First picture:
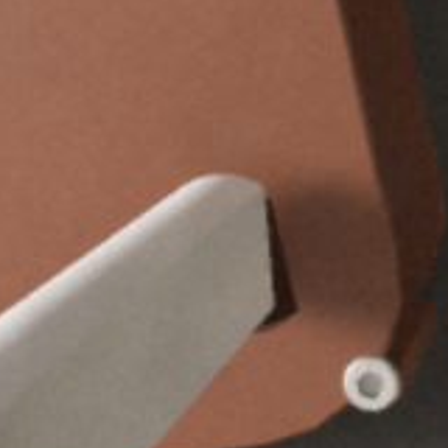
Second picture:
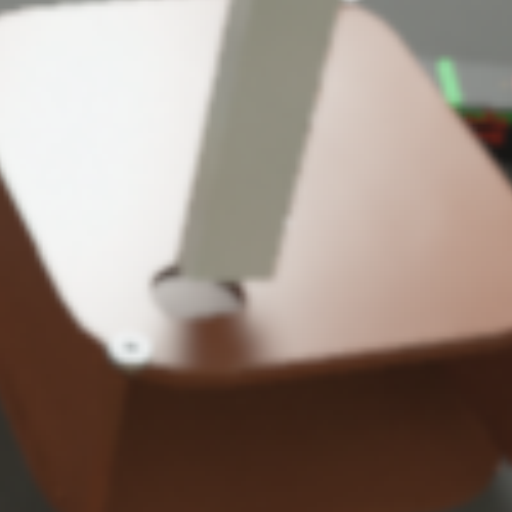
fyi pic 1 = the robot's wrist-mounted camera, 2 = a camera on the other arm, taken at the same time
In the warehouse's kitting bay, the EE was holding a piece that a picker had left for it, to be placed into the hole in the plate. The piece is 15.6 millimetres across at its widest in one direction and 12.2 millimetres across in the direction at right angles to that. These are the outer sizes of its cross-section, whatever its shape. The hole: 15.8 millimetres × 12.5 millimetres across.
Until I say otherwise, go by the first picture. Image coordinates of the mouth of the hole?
(245, 264)
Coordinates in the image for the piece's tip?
(229, 247)
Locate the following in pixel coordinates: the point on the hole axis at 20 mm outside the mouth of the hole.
(197, 311)
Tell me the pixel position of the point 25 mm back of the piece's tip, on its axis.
(163, 307)
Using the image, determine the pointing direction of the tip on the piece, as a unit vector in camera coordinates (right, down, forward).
[0.15, -0.36, 0.92]
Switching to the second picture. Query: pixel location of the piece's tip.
(224, 265)
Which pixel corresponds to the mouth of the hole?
(198, 294)
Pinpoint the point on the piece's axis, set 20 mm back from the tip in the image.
(247, 164)
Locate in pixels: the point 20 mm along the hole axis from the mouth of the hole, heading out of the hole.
(219, 195)
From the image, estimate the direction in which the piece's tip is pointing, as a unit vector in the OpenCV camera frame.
[-0.05, 0.78, 0.62]
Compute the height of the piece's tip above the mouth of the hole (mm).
5.8
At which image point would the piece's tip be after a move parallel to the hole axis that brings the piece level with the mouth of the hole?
(218, 293)
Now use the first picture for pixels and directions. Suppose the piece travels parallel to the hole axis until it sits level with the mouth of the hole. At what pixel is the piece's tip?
(242, 235)
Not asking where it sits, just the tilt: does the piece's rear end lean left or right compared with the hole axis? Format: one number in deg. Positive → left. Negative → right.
0
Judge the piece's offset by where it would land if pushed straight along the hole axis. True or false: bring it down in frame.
True
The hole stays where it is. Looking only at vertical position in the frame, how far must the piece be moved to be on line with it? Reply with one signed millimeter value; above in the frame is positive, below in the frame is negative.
-3.2 mm
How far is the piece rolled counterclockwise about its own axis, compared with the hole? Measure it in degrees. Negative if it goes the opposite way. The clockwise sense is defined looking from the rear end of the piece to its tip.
-9
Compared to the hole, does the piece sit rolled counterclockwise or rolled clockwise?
Clockwise
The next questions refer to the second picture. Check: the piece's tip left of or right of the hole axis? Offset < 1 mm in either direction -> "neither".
Right
